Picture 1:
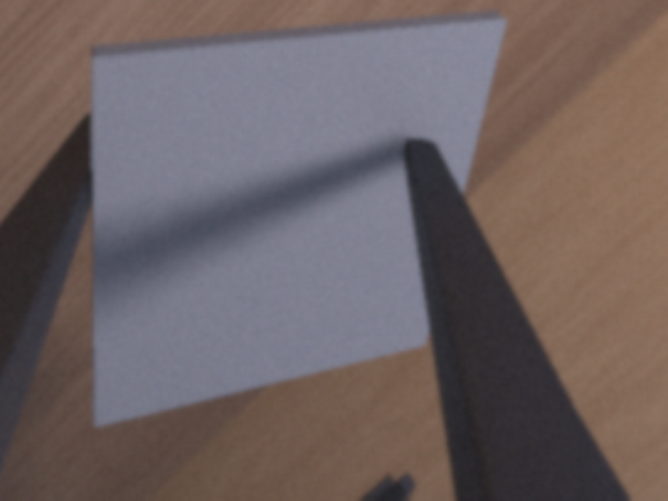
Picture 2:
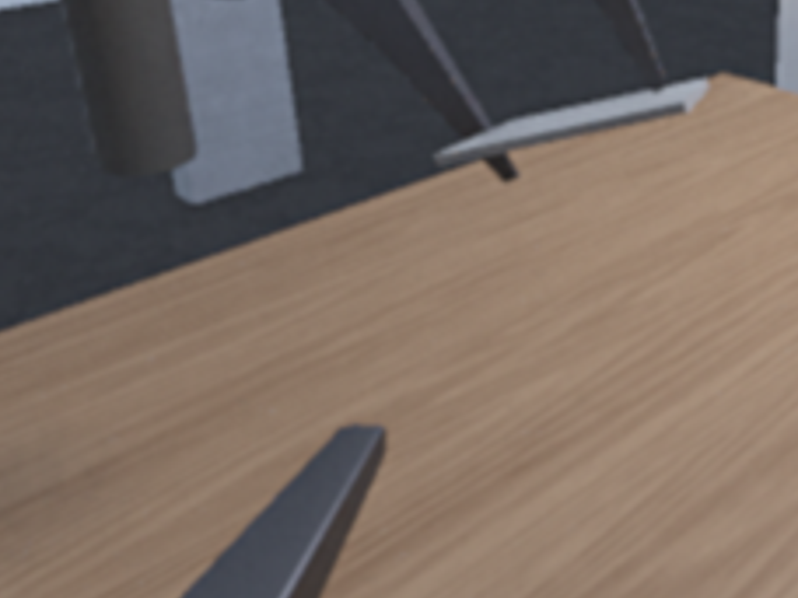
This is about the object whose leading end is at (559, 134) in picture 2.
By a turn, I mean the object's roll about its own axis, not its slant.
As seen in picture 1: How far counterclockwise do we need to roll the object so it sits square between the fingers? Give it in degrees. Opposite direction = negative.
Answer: -19
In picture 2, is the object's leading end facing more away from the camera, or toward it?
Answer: toward
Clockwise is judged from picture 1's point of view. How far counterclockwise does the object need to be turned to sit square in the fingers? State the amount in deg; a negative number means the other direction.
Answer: -19
